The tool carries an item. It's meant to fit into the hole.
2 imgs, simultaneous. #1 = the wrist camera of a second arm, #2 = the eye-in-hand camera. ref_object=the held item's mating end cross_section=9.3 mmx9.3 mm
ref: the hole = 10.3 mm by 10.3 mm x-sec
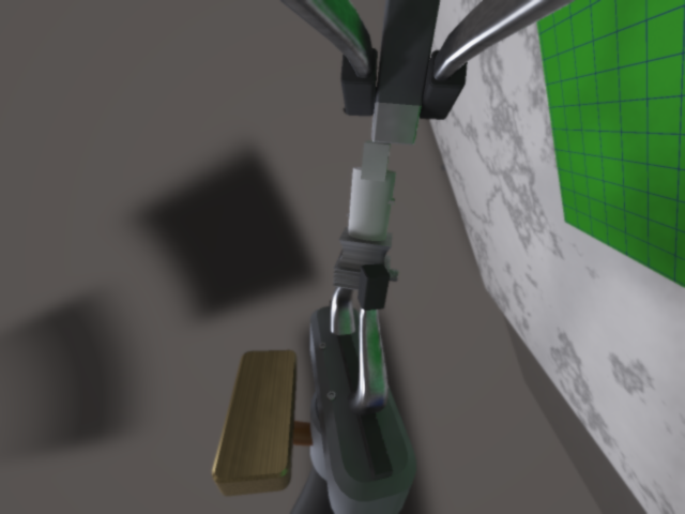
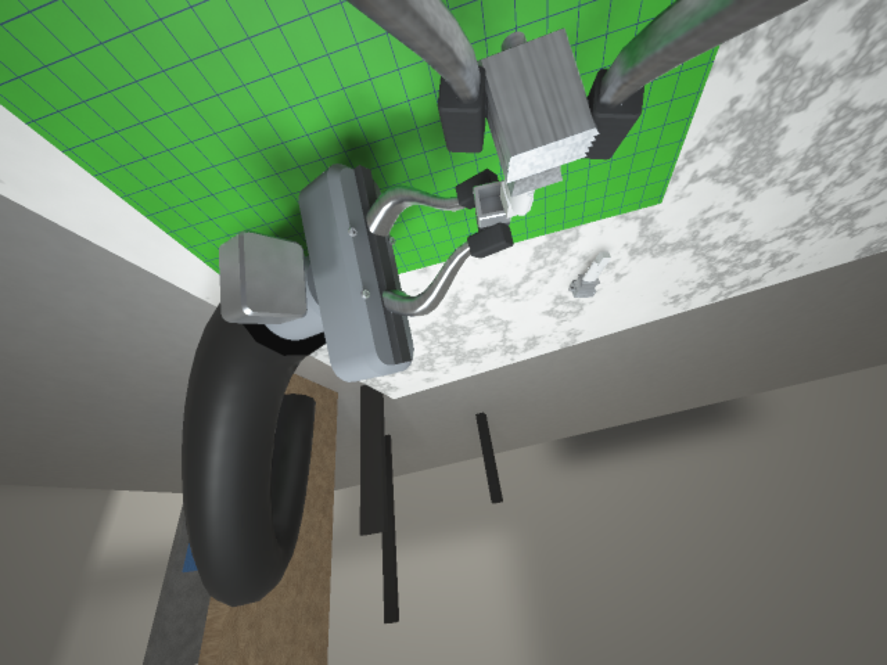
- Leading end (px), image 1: (377, 142)
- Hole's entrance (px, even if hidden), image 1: (391, 141)
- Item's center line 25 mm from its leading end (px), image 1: (370, 206)
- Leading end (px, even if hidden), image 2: (514, 204)
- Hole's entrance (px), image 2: (492, 199)
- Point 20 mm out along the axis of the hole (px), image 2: (493, 176)
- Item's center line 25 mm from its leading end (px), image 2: (520, 174)
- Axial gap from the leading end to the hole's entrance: 1.4 mm
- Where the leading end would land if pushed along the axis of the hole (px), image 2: (514, 205)
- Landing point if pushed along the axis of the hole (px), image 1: (378, 138)
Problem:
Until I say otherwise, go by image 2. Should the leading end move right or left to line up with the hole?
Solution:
Left
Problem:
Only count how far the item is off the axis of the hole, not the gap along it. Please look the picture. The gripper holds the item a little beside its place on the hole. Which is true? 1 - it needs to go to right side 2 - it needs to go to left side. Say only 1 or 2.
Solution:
2
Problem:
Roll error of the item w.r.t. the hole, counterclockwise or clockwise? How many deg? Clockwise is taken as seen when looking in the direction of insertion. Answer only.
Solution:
7° counterclockwise
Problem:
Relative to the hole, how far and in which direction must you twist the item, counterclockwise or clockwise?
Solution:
Twist it 7° clockwise.
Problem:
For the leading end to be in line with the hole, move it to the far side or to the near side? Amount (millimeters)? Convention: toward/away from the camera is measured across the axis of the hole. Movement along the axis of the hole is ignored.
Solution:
1.7 mm to the far side
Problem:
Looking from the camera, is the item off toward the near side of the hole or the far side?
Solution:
Near side
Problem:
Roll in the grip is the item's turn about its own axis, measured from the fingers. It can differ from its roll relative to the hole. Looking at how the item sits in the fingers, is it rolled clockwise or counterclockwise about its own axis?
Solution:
Counterclockwise
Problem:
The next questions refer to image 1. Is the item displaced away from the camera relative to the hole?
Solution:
Yes
